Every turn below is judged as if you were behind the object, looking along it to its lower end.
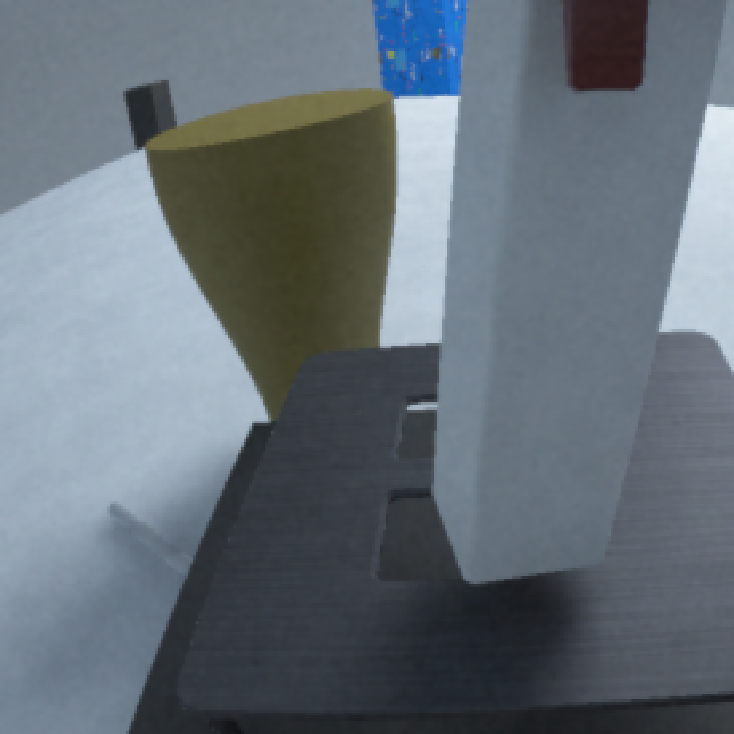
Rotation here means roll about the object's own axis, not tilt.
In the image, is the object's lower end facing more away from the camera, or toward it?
Away
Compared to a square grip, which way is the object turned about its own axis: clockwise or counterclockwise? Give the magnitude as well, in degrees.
Counterclockwise, 18°
